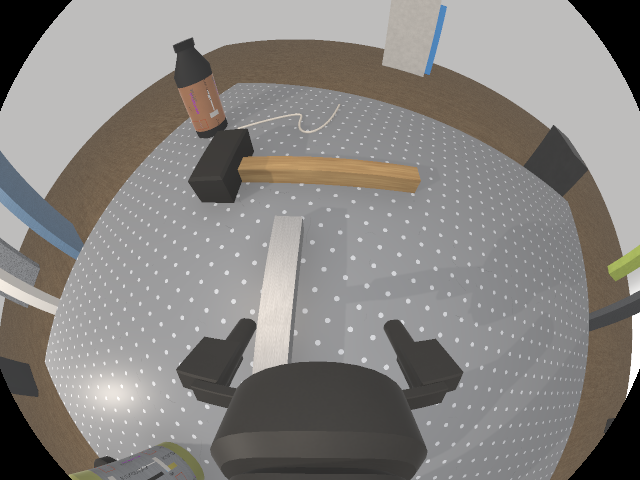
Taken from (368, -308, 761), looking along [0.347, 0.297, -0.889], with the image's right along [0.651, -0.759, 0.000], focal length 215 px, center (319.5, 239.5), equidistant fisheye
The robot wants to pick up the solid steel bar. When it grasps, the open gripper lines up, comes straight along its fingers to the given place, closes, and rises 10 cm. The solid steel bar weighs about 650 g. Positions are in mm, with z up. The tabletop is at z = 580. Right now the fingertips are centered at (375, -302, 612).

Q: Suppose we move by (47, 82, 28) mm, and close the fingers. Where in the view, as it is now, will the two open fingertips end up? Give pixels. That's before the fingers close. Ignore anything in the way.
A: (222, 198) and (336, 196)

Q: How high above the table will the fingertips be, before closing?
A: 60 mm

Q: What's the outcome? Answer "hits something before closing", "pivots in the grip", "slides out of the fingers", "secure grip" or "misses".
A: misses

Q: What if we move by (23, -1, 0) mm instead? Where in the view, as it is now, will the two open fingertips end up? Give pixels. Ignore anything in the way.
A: (279, 302) and (401, 301)

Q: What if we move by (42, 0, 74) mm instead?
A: (278, 233) and (469, 236)

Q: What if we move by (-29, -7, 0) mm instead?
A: (237, 360) and (366, 365)

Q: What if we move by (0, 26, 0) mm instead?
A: (233, 300) and (355, 304)

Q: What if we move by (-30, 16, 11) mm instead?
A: (208, 336) and (340, 346)

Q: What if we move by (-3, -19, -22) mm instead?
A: (279, 346) and (391, 345)
